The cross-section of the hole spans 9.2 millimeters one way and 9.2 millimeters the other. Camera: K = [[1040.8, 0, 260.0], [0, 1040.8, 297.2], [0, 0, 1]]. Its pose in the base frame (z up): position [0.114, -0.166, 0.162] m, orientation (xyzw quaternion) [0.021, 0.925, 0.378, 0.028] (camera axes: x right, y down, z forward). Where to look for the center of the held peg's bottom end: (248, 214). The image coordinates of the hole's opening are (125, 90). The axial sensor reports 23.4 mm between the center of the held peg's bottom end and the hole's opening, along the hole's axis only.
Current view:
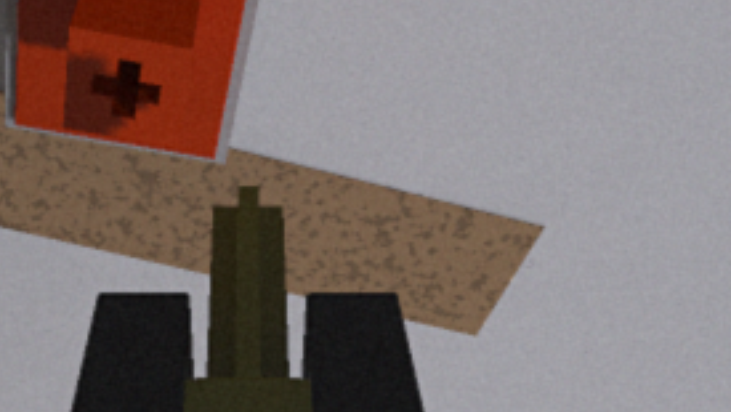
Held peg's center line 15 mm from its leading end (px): (247, 300)
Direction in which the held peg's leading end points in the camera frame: [-0.01, -0.69, 0.72]
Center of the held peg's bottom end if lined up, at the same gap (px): (100, 199)
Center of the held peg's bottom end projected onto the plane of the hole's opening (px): (255, 104)
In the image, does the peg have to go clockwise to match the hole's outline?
Yes.
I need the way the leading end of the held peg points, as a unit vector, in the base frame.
[0.04, 0.01, -1.00]
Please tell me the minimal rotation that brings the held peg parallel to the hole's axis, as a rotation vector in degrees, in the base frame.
[0, 2, 0]
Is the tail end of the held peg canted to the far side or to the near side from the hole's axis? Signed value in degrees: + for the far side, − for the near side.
-1
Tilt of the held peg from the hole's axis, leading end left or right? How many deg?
2 degrees left
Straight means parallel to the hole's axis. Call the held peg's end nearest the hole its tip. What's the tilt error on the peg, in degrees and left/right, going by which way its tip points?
2° left
